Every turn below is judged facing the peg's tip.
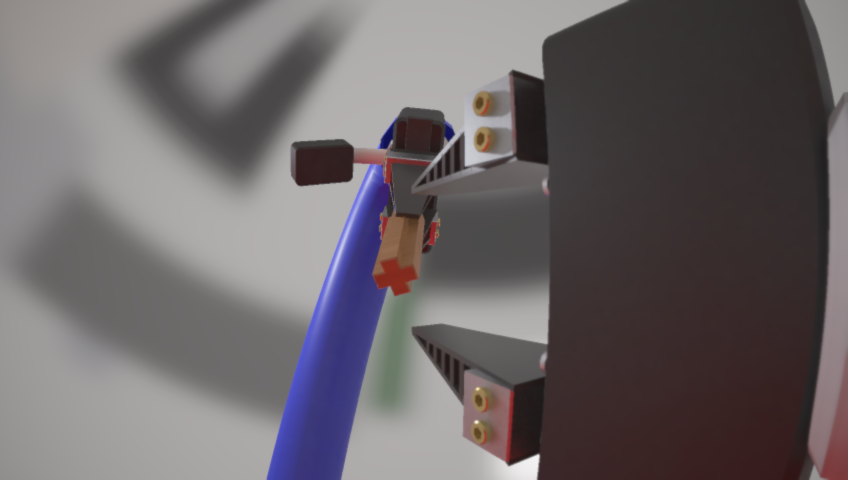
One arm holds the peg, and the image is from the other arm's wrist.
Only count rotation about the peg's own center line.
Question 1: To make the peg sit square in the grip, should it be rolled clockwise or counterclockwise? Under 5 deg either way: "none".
Clockwise
